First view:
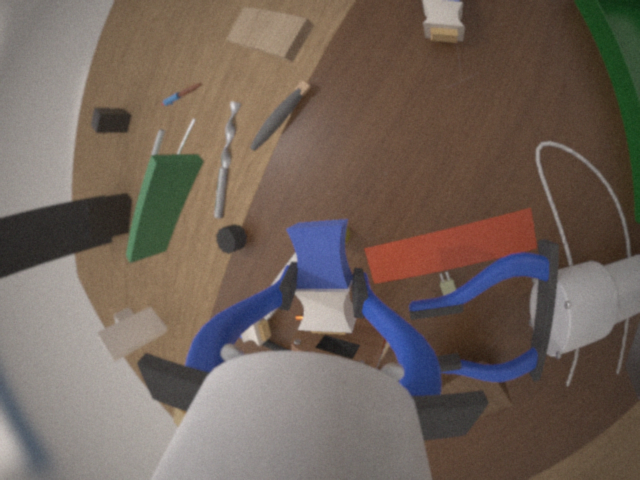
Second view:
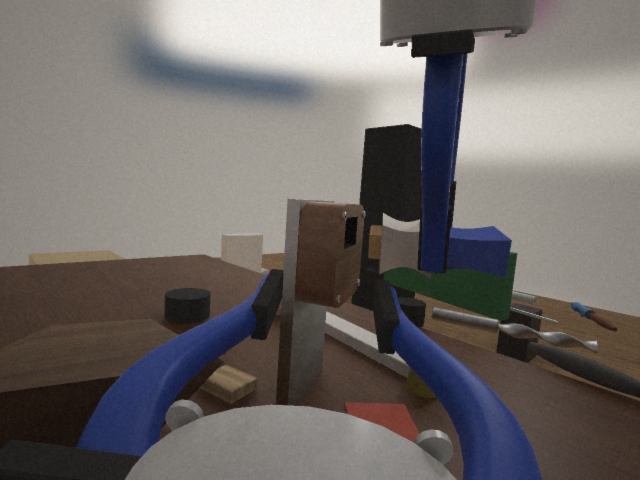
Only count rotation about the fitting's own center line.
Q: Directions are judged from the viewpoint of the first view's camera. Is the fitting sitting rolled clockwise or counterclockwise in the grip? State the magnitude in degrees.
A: 12° clockwise

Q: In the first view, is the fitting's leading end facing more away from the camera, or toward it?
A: Away

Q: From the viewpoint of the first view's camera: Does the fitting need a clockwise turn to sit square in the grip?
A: No

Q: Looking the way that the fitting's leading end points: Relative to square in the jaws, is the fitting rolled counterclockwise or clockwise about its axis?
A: Clockwise
